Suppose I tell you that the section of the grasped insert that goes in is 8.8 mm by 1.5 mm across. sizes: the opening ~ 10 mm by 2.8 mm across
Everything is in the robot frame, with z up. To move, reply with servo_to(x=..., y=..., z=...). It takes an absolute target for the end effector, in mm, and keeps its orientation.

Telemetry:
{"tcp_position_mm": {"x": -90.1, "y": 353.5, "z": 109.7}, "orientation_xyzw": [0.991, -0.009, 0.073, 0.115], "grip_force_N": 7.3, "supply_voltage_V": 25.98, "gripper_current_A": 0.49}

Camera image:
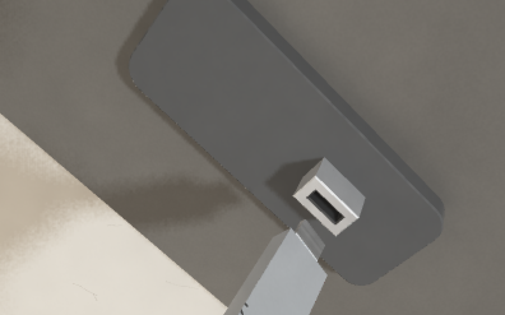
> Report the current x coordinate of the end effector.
-90.1

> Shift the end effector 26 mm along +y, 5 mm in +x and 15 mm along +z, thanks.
servo_to(x=-85.1, y=379.5, z=124.7)
